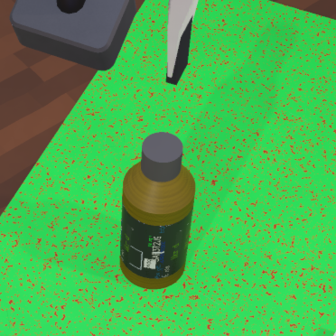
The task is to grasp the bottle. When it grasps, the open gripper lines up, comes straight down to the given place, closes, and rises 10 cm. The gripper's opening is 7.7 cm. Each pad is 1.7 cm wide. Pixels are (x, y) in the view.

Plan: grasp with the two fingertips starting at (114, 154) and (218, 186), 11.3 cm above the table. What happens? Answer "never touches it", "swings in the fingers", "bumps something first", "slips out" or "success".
success
